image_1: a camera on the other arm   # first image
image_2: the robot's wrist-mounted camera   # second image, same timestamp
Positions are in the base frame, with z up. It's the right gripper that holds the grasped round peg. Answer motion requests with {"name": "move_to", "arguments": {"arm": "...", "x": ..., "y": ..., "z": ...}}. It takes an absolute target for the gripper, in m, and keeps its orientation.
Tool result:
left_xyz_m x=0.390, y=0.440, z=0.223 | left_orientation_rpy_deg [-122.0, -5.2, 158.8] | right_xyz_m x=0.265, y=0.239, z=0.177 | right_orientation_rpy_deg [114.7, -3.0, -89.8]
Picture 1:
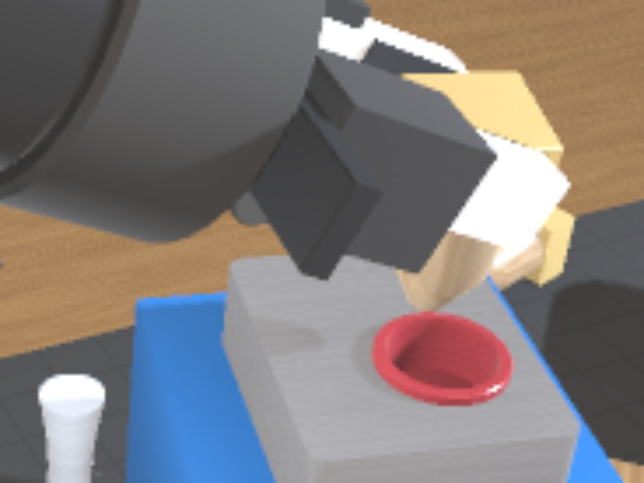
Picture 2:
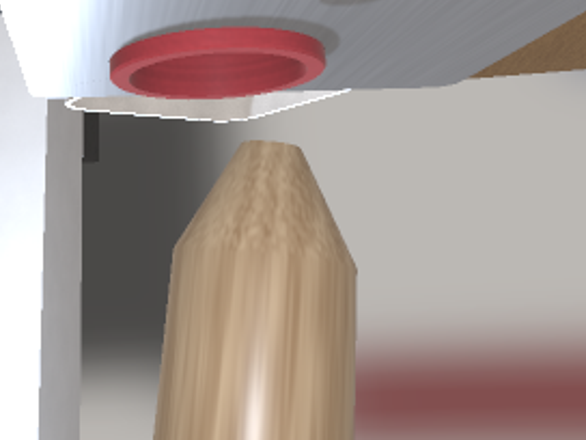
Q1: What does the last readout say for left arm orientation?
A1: [-122.0, -5.2, 158.8]
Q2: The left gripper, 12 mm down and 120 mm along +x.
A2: {"name": "move_to", "arguments": {"arm": "left", "x": 0.510, "y": 0.440, "z": 0.211}}
